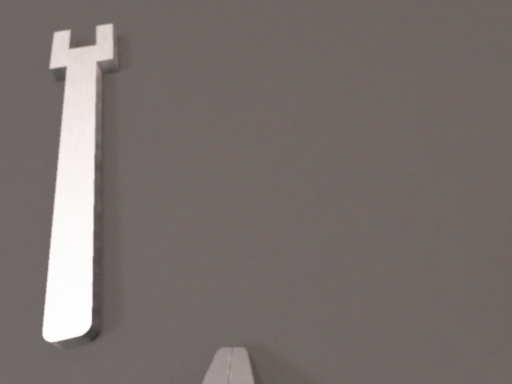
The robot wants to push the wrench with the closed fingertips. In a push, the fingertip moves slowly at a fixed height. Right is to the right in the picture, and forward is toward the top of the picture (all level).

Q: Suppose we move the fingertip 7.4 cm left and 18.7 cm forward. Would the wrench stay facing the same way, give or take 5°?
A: Yes.

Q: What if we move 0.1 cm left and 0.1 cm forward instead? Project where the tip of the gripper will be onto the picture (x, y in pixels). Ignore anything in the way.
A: (228, 349)

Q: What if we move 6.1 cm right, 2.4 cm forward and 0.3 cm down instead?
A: (424, 273)
